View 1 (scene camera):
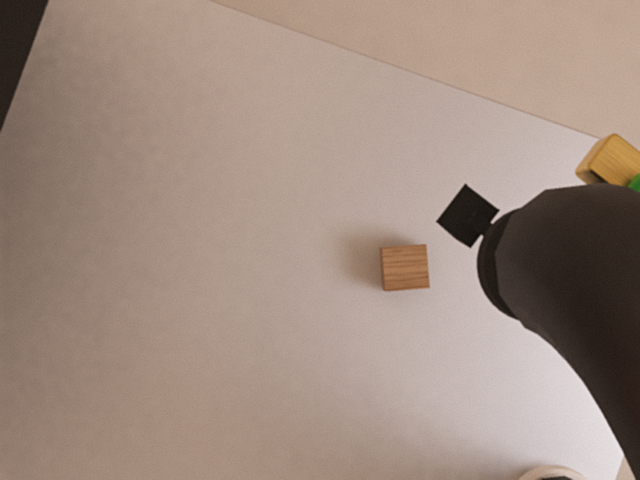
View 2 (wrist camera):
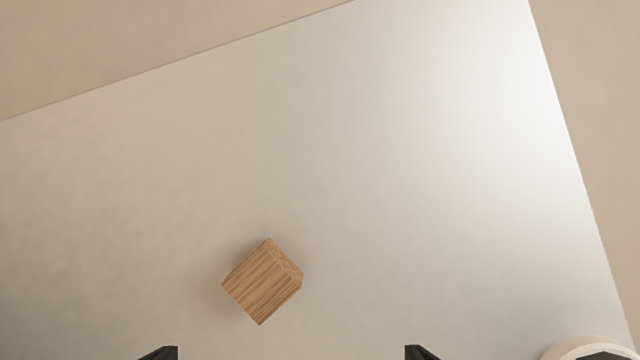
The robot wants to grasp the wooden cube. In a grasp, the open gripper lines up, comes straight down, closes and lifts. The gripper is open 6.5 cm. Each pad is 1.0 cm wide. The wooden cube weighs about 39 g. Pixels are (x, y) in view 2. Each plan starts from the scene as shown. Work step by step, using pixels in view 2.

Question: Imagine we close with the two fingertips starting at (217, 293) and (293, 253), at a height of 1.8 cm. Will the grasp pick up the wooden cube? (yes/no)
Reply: Way in: clear.
The fingers overlap it by 2.2 cm from their tips.
Width at the pads: 4.3 cm
Once gripped, the pads press on it about 15° from head-on.
Weight: about 39 g
Center of mass: (264, 278), 0.7 cm horizontally from the middle of where it's gripped
The pads can hold that.
Answer: yes

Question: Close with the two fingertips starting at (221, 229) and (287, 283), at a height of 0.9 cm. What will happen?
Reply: Way in: a finger hits the wooden cube at (279, 301).
Answer: A finger hits the wooden cube on the way in.

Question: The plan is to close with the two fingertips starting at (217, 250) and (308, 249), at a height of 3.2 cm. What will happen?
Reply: Way in: clear.
The fingers overlap it by 0.8 cm from their tips.
They meet a corner or a slope.
That's too steep for friction to hold.
Answer: It slips out as the fingers close.

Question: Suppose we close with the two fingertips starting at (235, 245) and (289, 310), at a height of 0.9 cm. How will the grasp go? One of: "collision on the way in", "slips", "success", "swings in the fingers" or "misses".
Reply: Way in: clear.
The fingers overlap it by 3.2 cm from their tips.
Width at the pads: 4.0 cm
Once gripped, the pads press on it head-on.
Weight: about 39 g
Center of mass: (264, 278), 0.4 cm horizontally from the middle of where it's gripped
The pads can hold that.
Answer: success

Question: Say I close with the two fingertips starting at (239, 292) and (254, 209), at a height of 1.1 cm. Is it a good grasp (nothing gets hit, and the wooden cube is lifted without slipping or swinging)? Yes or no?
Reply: Way in: a finger hits the wooden cube at (242, 308).
Answer: No

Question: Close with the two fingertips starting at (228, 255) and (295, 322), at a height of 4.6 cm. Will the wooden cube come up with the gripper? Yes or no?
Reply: Way in: clear.
Between the pads: nothing. They close 0.6 cm short of it.
Answer: No

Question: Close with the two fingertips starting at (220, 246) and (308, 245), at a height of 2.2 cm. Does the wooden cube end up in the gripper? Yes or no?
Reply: Way in: clear.
The fingers overlap it by 1.8 cm from their tips.
They meet a corner or a slope.
That's too steep for friction to hold.
Answer: No

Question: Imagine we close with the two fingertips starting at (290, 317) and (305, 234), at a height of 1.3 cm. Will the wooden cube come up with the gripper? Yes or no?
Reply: Way in: clear.
The fingers overlap it by 2.7 cm from their tips.
They meet a corner or a slope.
That's too steep for friction to hold.
Answer: No
